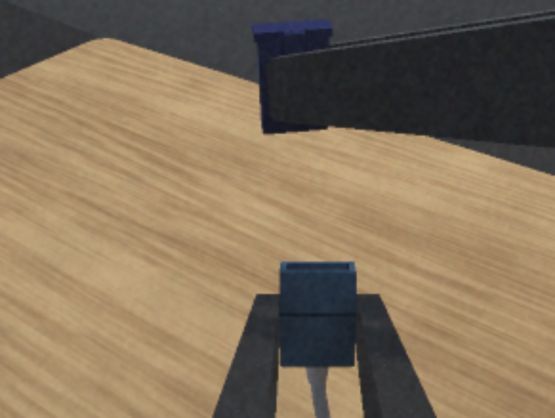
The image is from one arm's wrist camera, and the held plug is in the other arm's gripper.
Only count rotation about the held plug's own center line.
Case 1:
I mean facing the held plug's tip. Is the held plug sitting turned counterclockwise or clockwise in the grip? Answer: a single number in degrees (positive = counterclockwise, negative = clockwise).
-26
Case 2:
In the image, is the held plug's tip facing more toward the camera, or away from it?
away
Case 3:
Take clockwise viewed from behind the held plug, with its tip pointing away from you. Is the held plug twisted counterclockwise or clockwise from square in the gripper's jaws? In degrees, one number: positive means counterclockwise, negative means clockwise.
26
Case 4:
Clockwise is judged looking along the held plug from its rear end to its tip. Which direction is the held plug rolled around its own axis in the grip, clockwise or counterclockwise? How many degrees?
26° counterclockwise
